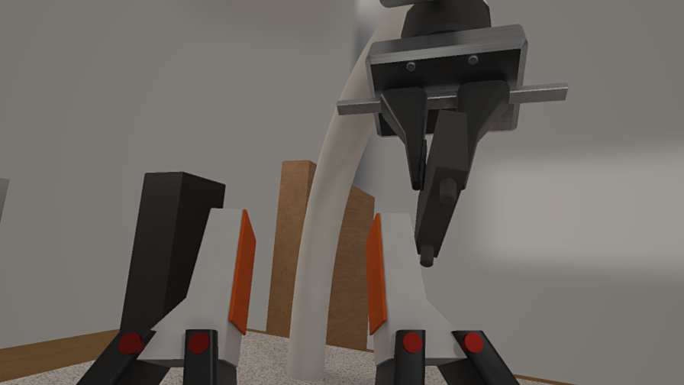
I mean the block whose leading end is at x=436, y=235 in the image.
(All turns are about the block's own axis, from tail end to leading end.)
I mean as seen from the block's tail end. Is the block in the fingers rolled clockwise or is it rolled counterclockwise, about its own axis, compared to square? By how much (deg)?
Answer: Counterclockwise, 13.4°
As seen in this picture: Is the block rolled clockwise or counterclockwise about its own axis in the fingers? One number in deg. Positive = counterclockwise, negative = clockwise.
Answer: -13.4
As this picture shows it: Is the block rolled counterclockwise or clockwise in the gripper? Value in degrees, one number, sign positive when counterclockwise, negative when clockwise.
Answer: -13.4
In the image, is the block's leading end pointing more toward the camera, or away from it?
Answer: Toward
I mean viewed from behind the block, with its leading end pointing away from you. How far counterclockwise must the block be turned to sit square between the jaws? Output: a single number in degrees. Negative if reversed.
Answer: -13.4
